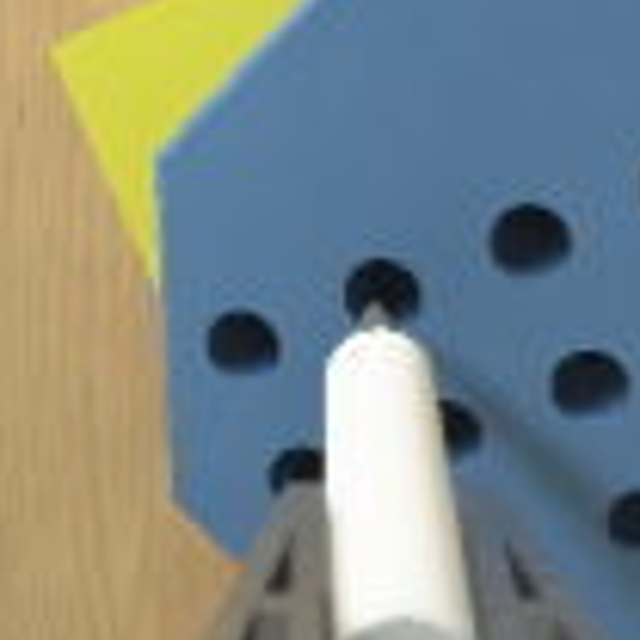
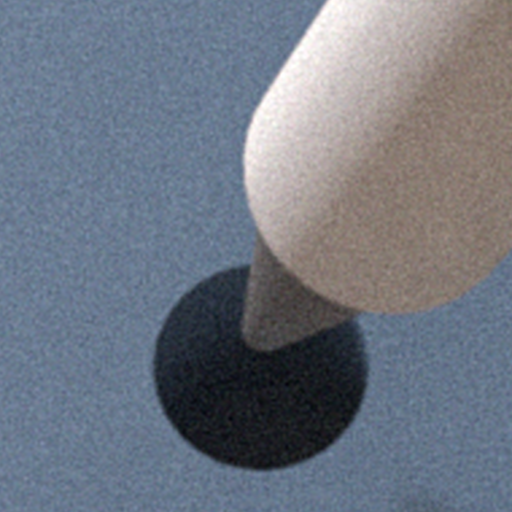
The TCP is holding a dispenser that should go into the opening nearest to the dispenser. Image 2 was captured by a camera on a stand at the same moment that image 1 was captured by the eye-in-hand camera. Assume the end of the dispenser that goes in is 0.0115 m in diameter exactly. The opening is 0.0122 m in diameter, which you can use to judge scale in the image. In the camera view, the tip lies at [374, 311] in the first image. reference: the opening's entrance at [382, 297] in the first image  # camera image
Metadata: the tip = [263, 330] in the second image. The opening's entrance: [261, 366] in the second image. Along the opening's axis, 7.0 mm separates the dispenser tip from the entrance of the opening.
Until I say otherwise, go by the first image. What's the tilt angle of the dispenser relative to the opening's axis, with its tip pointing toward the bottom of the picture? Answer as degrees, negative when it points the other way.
0
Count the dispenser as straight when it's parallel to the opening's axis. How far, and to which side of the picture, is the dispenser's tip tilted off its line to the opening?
13° to the left
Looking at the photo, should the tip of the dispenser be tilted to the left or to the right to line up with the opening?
To the right.
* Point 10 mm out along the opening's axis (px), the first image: [369, 318]
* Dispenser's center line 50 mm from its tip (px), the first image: [384, 448]
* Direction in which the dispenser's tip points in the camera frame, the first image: [-0.02, -0.21, 0.98]
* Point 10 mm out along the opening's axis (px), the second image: [258, 318]
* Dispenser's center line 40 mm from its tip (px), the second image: [444, 100]
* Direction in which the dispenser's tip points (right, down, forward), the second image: [-0.31, 0.24, 0.92]
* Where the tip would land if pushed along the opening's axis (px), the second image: [265, 364]
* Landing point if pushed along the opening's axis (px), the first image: [384, 296]
